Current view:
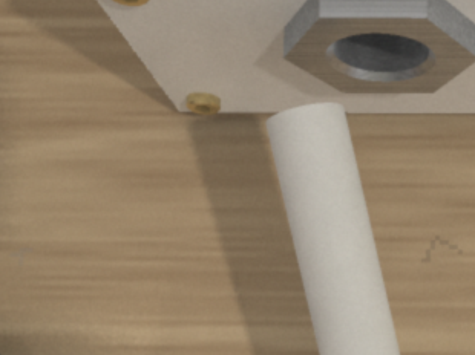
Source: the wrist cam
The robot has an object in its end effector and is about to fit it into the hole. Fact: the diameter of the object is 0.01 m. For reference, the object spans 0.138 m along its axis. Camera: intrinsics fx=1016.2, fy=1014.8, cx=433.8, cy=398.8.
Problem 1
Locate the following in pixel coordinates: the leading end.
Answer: (304, 115)
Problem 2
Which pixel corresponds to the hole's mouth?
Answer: (380, 58)
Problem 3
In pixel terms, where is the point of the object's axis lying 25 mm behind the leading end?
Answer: (349, 308)
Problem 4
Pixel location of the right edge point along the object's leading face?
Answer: (343, 107)
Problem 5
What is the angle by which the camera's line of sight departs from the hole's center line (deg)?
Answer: 66°
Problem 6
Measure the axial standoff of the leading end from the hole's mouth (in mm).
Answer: 8 mm
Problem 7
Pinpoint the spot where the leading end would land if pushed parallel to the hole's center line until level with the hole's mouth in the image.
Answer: (307, 53)
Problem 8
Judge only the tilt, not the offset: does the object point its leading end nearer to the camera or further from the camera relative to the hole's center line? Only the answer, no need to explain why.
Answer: nearer
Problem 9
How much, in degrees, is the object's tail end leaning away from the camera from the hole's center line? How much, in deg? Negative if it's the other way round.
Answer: 8
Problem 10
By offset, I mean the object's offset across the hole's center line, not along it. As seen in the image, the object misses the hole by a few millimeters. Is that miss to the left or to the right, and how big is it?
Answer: To the left, 9 mm
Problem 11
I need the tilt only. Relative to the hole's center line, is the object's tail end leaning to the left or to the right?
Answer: right
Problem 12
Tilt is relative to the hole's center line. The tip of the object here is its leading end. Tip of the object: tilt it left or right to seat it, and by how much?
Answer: Right by 15°
